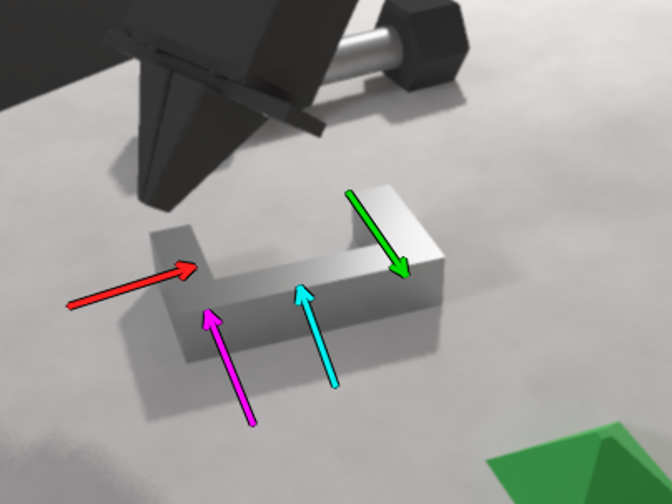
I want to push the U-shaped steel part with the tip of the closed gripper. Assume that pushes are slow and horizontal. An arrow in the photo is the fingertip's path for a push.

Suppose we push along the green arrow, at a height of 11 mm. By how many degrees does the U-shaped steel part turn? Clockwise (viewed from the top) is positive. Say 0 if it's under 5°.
34
